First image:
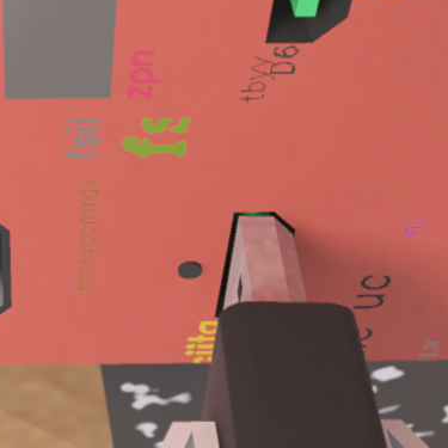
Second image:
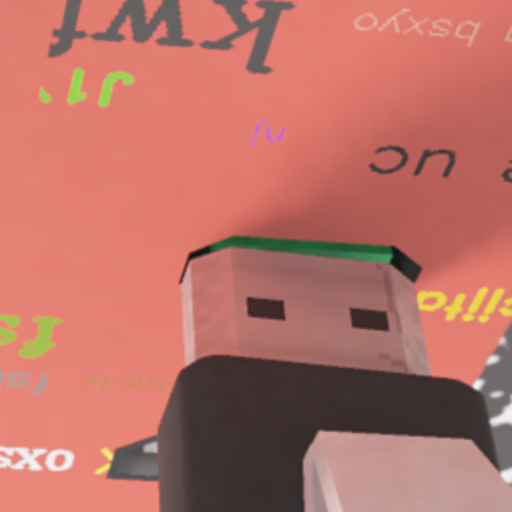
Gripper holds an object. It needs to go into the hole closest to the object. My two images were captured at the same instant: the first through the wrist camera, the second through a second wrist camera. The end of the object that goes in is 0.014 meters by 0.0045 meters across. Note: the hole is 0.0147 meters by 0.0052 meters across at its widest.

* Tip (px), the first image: (256, 270)
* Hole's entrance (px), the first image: (254, 267)
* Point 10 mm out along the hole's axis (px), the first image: (276, 377)
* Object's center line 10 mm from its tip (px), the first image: (274, 378)
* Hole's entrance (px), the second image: (304, 266)
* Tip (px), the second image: (300, 273)
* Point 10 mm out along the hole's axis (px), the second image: (331, 414)
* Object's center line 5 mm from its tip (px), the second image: (309, 345)
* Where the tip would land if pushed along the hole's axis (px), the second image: (299, 266)
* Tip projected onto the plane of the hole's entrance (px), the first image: (255, 265)

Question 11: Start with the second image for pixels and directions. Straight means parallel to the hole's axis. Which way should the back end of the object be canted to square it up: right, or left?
It should be canted right.

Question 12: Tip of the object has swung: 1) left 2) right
2

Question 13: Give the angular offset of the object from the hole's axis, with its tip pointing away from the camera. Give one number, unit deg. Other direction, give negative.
-1

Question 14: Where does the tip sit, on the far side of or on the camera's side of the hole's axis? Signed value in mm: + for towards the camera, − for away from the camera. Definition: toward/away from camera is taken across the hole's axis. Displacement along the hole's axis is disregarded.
0.1

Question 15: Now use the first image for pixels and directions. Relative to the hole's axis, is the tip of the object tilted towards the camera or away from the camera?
Away

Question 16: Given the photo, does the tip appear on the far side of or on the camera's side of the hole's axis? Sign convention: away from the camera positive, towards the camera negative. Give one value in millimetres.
-0.3
